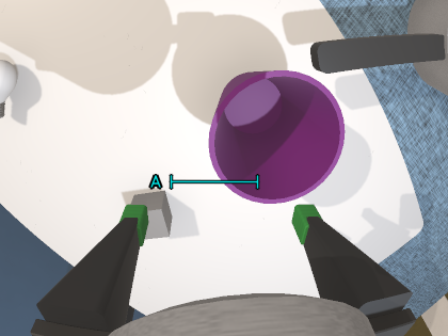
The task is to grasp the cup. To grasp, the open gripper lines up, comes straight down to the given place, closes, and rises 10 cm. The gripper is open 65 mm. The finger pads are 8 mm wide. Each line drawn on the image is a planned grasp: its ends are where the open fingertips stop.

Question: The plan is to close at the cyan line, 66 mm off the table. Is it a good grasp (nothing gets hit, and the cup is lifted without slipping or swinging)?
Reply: No.
